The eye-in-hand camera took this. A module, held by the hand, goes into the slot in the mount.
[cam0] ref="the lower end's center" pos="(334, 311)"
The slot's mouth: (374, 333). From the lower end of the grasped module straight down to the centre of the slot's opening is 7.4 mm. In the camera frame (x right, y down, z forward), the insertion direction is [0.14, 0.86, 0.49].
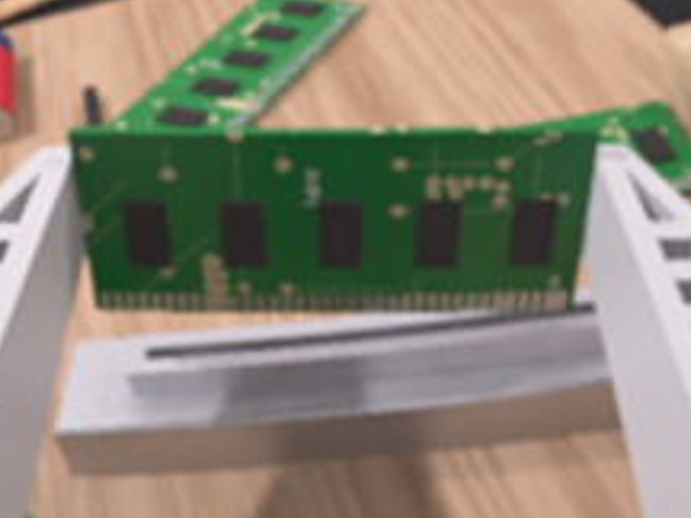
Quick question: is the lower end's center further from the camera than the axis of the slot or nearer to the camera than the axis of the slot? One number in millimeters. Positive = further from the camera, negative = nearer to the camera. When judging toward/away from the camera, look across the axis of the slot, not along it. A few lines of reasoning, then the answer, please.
Lower end at (334, 311), slot at (374, 333)
Gap along the axis ≈ 7.4 mm
Pushed straight in, it lands at (340, 345)
Its miss has a component of 6.3 px nearer to the camera
Scale that way ≈ 4.35 px/mm
Offset = 6.3 / 4.35 = 1.4 mm
Final answer: -1.4
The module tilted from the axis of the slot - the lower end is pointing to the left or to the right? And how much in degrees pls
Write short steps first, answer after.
Lower end at (334, 311)
30 mm back along its center line: (333, 149)
If it were straight, that would be at (305, 152)
The difference has a component of 28.9 px to the right
At about 7.27 px/mm, that's 28.9 / 7.27 = 4.0 mm
Its top leans asin(4.0 / 30) = 8° that way, so its lower end points to the left
Final answer: left, 8°
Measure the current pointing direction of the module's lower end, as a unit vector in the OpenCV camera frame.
[0.01, 0.87, 0.49]
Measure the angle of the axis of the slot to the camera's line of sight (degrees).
46°
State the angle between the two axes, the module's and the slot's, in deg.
8°
